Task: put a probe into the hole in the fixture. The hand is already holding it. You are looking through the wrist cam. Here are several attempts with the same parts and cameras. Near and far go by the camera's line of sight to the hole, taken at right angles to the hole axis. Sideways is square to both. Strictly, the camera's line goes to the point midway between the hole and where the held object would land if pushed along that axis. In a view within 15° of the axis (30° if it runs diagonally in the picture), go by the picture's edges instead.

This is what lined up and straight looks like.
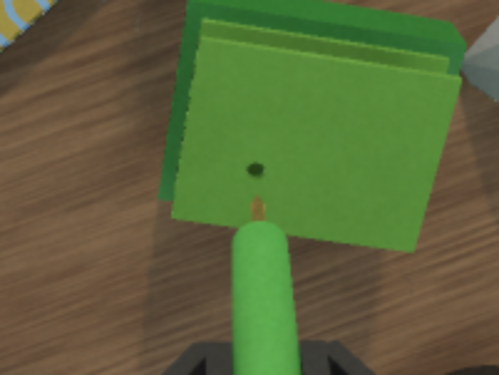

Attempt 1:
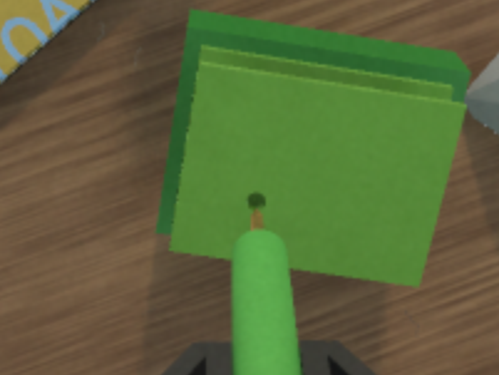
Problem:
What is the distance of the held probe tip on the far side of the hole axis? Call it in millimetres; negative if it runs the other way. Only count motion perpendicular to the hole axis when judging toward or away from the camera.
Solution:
0
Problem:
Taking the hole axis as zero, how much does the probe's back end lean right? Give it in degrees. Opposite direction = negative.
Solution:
0

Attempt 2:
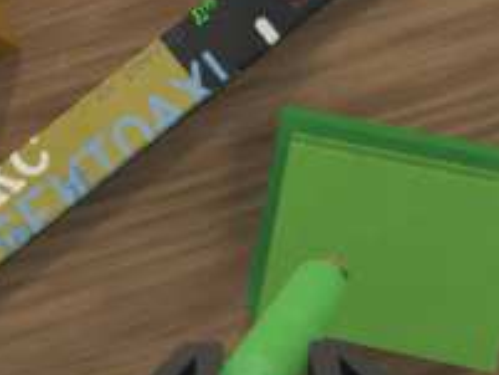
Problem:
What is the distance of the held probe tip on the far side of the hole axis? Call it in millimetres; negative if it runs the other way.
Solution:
-8
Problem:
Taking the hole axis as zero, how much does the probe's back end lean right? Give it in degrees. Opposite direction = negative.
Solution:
-12

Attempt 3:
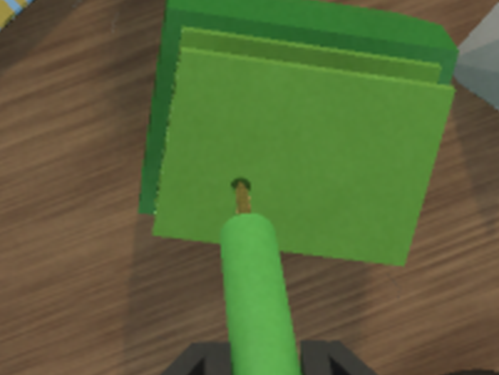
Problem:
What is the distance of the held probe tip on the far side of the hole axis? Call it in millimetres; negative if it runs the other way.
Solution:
-2
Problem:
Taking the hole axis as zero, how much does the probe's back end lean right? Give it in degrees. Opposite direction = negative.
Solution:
2

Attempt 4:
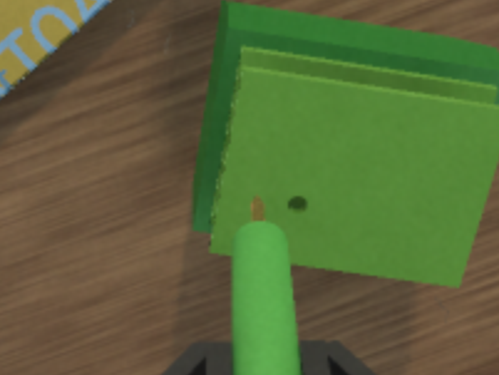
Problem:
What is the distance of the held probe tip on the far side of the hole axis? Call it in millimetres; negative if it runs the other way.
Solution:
-3
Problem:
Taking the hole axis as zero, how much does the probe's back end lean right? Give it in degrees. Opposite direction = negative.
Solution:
0

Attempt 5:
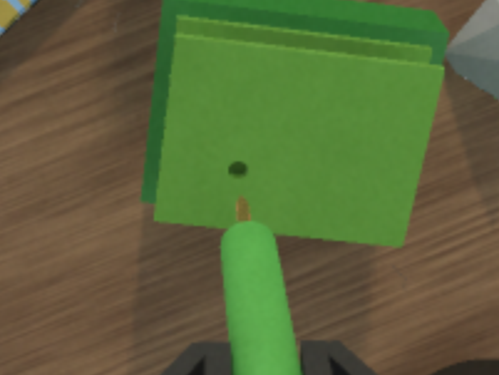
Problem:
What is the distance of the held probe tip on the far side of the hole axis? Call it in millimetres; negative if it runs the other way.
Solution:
2
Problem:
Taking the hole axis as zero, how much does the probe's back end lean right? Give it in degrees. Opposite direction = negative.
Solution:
2

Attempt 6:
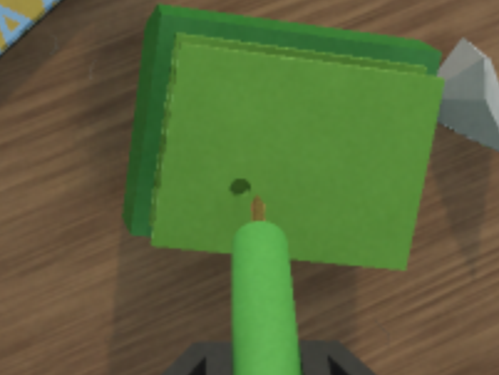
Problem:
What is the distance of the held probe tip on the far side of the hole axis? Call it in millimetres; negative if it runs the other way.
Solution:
2
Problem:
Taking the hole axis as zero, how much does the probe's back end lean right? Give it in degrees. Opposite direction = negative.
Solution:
-10
